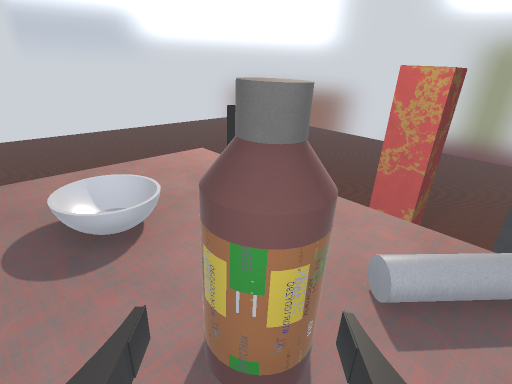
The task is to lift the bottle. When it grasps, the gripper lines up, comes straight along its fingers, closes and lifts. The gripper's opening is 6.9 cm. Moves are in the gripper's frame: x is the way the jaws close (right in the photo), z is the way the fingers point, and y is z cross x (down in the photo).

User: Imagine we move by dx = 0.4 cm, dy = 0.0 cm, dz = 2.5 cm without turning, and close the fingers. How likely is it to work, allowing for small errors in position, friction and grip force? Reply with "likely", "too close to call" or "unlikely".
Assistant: too close to call

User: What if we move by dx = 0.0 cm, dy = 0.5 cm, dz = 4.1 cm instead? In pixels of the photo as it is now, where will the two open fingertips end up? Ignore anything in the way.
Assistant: (177, 261) and (315, 266)

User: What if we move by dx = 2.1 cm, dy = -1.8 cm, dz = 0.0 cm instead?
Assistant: (206, 284) and (409, 290)

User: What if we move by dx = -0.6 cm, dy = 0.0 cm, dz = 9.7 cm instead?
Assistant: (187, 203) and (291, 207)
